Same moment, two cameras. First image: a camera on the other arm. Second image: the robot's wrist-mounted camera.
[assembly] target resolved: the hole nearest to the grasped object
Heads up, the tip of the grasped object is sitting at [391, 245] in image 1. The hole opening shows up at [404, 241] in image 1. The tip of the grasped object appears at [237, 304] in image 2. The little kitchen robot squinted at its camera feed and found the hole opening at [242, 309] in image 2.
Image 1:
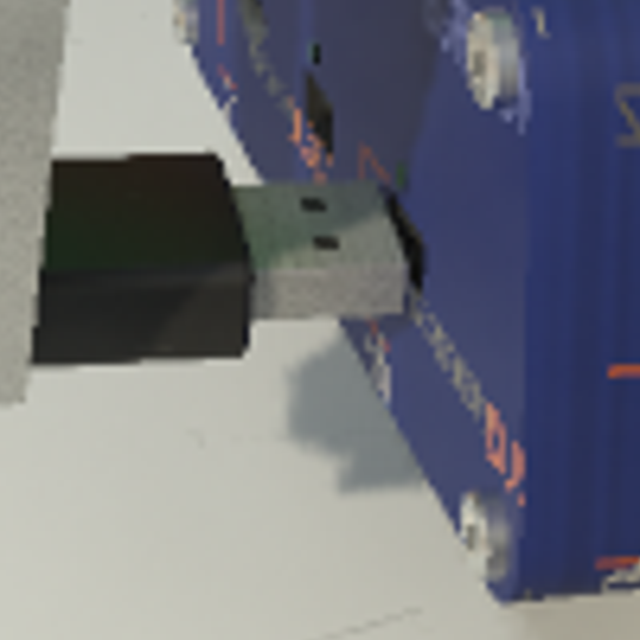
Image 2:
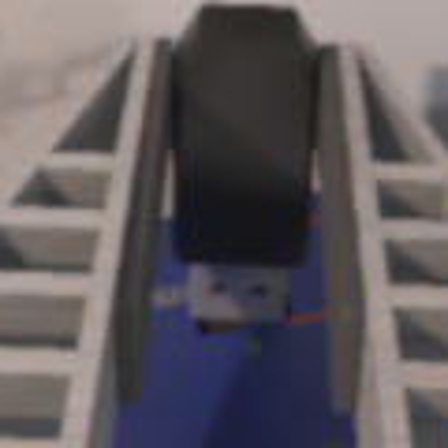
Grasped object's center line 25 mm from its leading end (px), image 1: [60, 260]
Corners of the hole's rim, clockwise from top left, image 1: [386, 183], [424, 238], [423, 302], [386, 244]
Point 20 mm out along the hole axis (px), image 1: [142, 262]
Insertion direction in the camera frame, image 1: [0.98, -0.09, 0.18]
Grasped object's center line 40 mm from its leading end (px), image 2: [246, 64]
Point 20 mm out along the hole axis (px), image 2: [246, 192]
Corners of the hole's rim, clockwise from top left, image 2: [192, 300], [283, 283], [293, 318], [199, 337]
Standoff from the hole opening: 1.2 mm
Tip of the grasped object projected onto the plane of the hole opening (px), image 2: [237, 310]
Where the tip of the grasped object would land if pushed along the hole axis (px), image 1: [406, 244]
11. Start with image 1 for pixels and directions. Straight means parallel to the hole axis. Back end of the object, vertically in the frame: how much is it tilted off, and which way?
2°, up
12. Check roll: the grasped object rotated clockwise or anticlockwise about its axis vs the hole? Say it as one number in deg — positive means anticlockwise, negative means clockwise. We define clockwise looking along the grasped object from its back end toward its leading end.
-14
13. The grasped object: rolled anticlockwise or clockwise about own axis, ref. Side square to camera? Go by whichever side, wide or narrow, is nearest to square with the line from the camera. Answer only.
Clockwise
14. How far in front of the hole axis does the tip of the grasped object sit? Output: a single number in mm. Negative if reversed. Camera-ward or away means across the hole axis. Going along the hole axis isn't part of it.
0.7
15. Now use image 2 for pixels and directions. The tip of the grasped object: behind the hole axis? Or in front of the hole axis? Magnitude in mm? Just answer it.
In front, 0.2 mm
